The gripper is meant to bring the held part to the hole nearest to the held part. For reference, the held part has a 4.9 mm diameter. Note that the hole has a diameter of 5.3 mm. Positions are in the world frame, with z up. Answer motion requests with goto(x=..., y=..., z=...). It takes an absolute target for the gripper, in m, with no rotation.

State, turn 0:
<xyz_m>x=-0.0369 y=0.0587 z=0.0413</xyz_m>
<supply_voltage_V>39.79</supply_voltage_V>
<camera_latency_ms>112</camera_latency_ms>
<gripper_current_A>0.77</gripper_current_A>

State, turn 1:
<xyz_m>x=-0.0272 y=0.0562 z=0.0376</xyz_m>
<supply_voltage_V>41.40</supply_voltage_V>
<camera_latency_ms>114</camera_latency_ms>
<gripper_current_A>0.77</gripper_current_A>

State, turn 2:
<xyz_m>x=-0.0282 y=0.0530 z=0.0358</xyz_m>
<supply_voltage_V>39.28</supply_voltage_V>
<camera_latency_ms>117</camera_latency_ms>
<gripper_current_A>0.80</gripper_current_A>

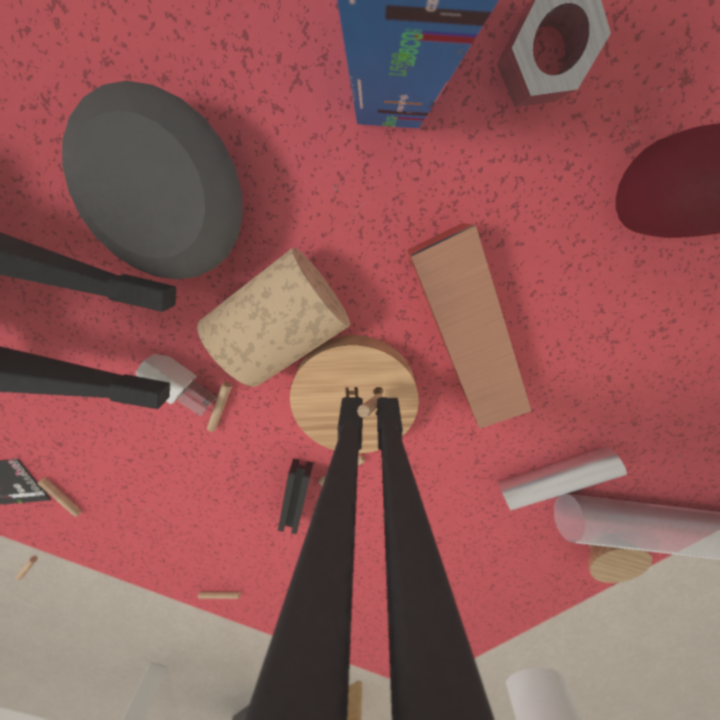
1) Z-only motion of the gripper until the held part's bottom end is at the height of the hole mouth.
goto(x=-0.0282, y=0.0530, z=0.0295)
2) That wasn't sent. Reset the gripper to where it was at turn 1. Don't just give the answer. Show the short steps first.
Now at x=-0.0282 y=0.0530 z=0.0358
Move by x=0.0010 y=0.0032 z=0.0018
x: -0.0282 + 0.0010 = -0.0272
y: 0.0530 + 0.0032 = 0.0562
z: 0.0358 + 0.0018 = 0.0376
Answer: goto(x=-0.0272, y=0.0562, z=0.0376)
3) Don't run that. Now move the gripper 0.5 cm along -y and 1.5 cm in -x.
goto(x=-0.0432, y=0.0480, z=0.0358)
